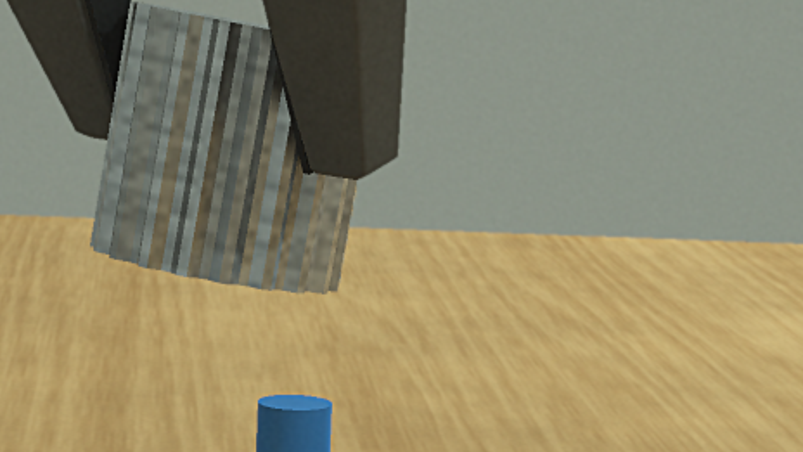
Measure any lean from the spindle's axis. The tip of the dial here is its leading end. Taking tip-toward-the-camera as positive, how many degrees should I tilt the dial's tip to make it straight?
-3 degrees
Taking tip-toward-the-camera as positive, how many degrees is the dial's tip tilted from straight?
3 degrees
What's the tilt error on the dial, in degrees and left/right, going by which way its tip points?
8° left
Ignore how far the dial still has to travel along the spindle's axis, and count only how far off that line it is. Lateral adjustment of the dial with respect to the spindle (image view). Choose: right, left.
Right
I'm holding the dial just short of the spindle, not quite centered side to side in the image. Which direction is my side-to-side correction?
Rightward.
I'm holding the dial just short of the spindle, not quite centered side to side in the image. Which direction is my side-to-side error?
Leftward.
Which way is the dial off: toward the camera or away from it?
Toward the camera, 5.2 mm.
